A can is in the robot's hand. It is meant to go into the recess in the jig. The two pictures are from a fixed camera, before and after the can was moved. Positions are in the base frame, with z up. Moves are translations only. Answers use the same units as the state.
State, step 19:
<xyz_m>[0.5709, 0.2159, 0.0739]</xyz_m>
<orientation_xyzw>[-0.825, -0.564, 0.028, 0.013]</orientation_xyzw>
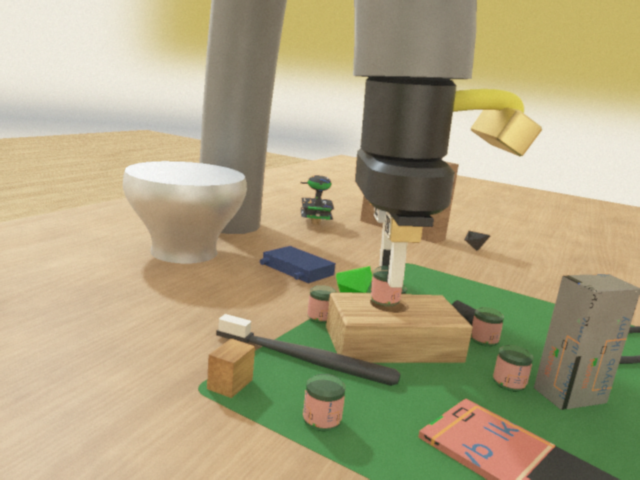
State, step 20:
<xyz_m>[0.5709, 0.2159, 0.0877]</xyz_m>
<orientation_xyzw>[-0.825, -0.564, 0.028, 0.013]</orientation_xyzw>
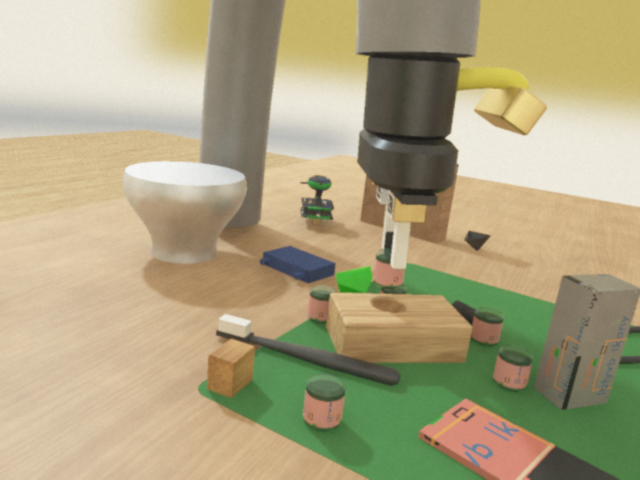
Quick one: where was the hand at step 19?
[0.5709, 0.2159, 0.0739]

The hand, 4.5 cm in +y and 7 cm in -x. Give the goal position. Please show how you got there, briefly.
Now at [0.5709, 0.2159, 0.0877]
Move by [-0.0700, 0.0450, 0.0000]
x: 0.5709 - 0.0700 = 0.5009
y: 0.2159 + 0.0450 = 0.2609
z: 0.0877 + 0.0000 = 0.0877
Answer: [0.5009, 0.2609, 0.0877]
